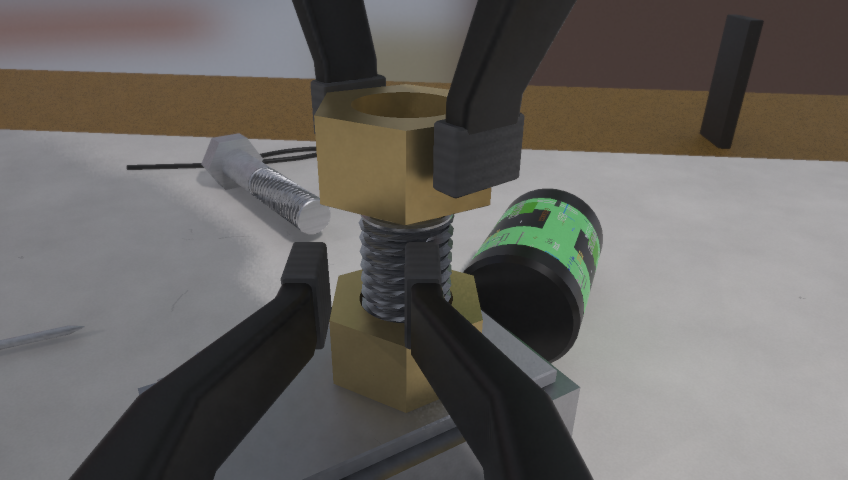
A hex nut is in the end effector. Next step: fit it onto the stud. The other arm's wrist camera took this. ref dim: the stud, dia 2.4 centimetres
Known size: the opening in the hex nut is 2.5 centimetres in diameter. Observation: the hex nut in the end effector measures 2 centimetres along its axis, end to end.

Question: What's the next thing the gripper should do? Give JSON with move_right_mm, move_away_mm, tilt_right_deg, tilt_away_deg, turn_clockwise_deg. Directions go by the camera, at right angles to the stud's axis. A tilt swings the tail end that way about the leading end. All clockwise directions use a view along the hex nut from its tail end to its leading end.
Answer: {"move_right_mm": 0.3, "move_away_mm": -0.1, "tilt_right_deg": 0, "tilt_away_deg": 0, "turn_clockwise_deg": 0}
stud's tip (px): [406, 206]
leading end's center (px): [405, 187]
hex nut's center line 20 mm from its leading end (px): [405, 105]
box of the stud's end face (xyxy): [362, 190, 450, 225]
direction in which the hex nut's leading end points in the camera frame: [-0.02, 0.90, 0.45]
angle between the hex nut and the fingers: 1°
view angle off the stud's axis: 67°
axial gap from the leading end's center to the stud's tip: 5 mm
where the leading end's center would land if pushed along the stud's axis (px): [405, 206]
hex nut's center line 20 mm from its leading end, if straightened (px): [405, 105]
